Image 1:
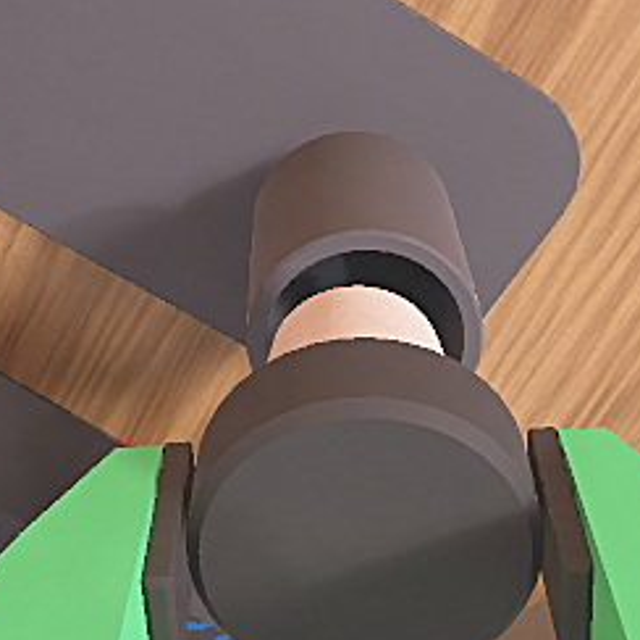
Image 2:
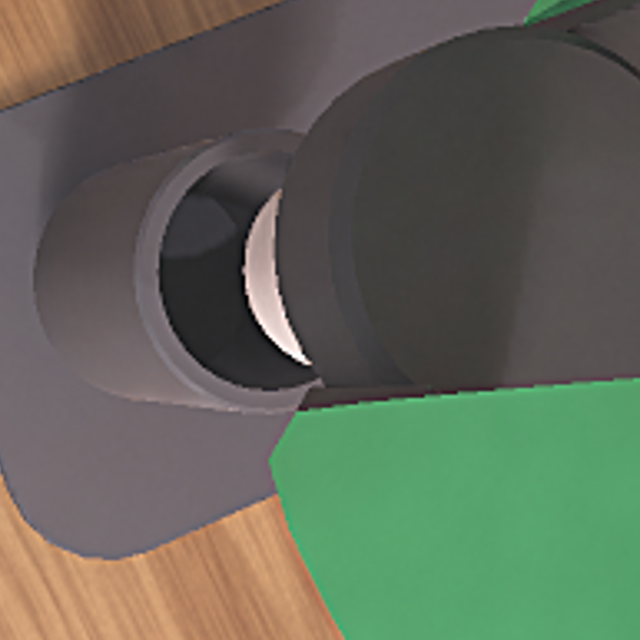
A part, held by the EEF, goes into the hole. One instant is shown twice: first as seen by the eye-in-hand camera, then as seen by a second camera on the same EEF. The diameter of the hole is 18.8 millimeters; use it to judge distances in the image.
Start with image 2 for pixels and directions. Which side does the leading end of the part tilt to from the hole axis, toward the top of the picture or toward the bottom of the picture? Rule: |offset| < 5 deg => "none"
none
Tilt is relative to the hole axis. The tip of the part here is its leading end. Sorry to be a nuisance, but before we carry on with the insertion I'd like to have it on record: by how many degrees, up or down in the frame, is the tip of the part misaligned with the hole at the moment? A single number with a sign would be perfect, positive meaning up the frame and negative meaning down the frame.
-2°
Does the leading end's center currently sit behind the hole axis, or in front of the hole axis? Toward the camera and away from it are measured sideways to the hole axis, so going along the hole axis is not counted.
Behind
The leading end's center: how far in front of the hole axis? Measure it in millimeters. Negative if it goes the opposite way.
-2
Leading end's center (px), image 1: (355, 361)
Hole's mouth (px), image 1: (365, 341)
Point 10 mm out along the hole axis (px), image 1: (371, 397)
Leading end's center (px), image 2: (339, 269)
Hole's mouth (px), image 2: (271, 271)
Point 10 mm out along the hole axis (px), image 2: (330, 266)
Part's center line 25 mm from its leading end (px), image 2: (527, 238)
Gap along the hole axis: 7 mm
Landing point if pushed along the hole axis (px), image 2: (297, 272)
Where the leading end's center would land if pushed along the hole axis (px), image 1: (352, 323)
